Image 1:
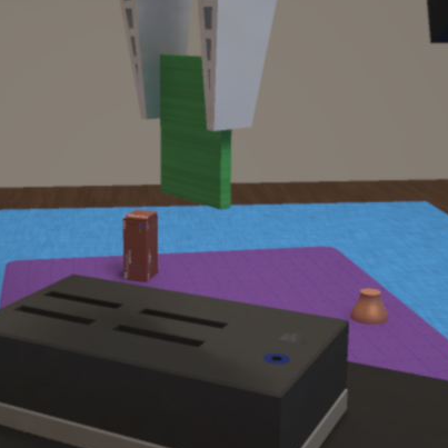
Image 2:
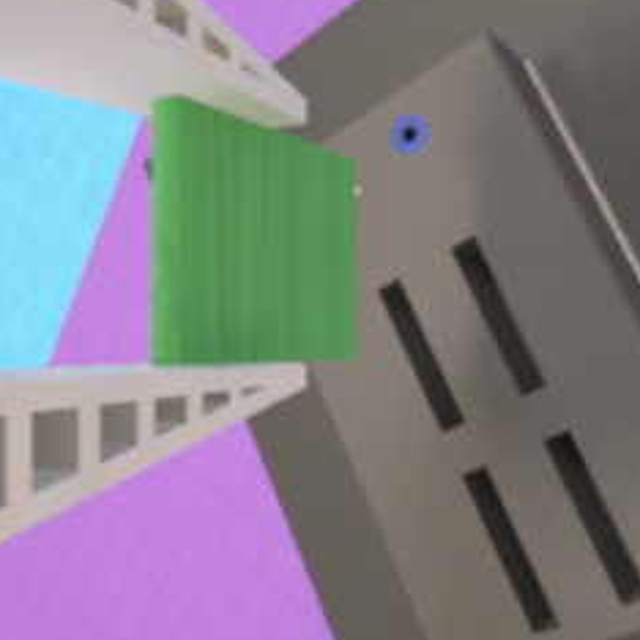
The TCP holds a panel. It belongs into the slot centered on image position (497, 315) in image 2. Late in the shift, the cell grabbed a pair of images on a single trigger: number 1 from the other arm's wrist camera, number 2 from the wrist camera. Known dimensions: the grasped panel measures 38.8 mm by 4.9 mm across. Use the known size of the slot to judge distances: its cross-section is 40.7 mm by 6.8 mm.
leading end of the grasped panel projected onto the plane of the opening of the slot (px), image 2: (451, 276)
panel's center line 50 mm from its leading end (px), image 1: (194, 71)

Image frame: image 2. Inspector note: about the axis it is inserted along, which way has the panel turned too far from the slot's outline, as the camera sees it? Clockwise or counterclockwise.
clockwise

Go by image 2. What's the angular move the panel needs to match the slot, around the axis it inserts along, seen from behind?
26 degrees counterclockwise
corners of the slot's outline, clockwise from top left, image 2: (450, 248), (473, 235), (546, 385), (521, 396)

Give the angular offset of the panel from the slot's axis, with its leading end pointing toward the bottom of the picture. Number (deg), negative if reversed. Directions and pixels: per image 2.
0

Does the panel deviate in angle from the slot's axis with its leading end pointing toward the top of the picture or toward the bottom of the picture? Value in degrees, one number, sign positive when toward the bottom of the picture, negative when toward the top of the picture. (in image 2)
0
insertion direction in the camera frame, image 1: [0.01, 0.97, 0.24]
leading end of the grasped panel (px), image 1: (194, 199)
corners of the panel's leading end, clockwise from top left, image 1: (160, 192), (170, 190), (230, 208), (220, 210)

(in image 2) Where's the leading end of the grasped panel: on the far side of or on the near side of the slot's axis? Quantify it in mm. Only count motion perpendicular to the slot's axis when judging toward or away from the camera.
far side, 12.7 mm

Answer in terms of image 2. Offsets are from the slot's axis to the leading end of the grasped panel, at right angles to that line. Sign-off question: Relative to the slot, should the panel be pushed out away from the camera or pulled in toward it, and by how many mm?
In toward the camera, 12.7 mm
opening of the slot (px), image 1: (157, 335)
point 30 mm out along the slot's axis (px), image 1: (156, 265)
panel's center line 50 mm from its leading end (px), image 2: (187, 234)
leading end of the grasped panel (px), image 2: (344, 260)
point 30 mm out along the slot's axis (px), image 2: (452, 312)
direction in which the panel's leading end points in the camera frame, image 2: [0.52, 0.00, 0.85]
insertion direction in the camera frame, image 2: [0.52, 0.00, 0.85]
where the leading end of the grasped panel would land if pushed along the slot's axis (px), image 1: (194, 336)

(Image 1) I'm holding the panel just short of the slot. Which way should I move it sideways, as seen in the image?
Left.

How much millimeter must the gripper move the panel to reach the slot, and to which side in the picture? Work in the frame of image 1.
15.1 mm to the left
